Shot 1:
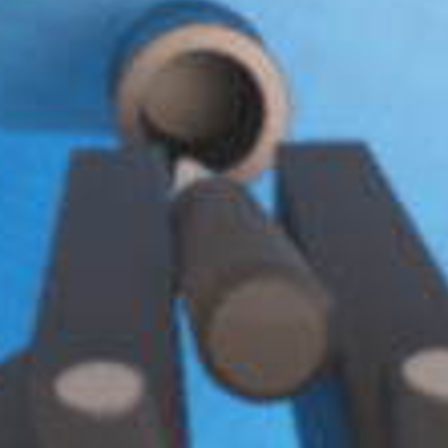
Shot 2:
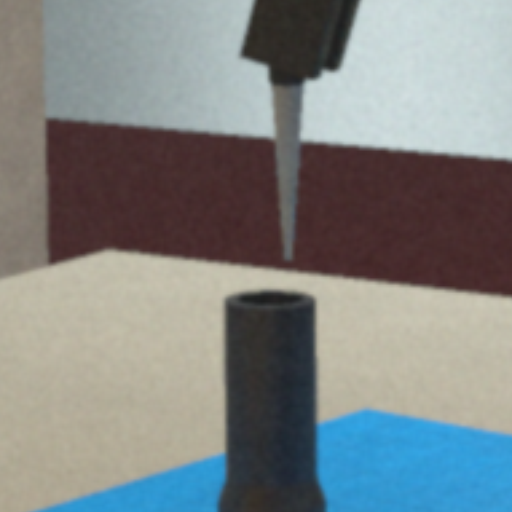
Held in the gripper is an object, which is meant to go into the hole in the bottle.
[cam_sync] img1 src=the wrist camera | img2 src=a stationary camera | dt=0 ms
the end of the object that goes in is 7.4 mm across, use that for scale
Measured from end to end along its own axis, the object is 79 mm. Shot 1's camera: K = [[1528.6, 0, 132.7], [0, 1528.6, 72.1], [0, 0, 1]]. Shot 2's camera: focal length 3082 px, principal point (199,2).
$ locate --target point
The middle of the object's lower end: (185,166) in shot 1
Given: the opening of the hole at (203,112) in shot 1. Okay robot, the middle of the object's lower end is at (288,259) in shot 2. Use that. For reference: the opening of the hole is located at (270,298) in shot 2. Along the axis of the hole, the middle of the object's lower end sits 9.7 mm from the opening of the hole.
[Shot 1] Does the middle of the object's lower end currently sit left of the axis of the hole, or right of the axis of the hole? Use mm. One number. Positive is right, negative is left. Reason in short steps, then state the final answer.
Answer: Tip at (185,166), hole at (203,112)
Gap along the axis ≈ 9.7 mm
Pushed straight in, it lands at (183,155)
Its miss has a component of 19.8 px left
Scale that way ≈ 8.58 px/mm
Offset = 19.8 / 8.58 = 2.3 mm
Final answer: -2.3
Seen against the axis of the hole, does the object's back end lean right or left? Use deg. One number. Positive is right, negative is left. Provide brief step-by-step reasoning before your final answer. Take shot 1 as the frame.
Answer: Tip at (185,166)
50 mm back along its center line: (224,247)
If it were straight, that would be at (202,250)
The difference has a component of 21.4 px right
At about 12.86 px/mm, that's 21.4 / 12.86 = 1.7 mm
Its back end leans asin(1.7 / 50) = 2° that way, so its tip points left
Final answer: 2
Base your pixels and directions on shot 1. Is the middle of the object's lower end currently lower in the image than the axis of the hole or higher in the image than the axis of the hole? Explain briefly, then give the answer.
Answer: Tip at (185,166), hole at (203,112)
Gap along the axis ≈ 9.7 mm
Pushed straight in, it lands at (183,155)
Its miss has a component of 43.6 px down in the image
Scale that way ≈ 8.53 px/mm
Offset = 43.6 / 8.53 = 5.1 mm
Final answer: Lower
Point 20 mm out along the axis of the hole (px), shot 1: (210,130)
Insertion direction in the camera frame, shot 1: [0.01, -0.07, 1.00]
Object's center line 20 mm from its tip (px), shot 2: (287,170)
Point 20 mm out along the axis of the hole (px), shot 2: (269,210)
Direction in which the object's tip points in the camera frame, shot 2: [0.01, 1.00, 0.07]
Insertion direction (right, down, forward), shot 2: [0.01, 0.99, 0.11]
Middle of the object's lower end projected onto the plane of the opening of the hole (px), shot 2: (288,302)
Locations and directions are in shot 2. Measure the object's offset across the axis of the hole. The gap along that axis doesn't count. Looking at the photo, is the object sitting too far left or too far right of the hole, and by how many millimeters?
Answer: Too far right, 4.1 mm
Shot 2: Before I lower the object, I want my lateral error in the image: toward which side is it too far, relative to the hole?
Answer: The right.
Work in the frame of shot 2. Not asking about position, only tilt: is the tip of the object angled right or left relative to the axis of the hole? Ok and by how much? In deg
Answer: 0°
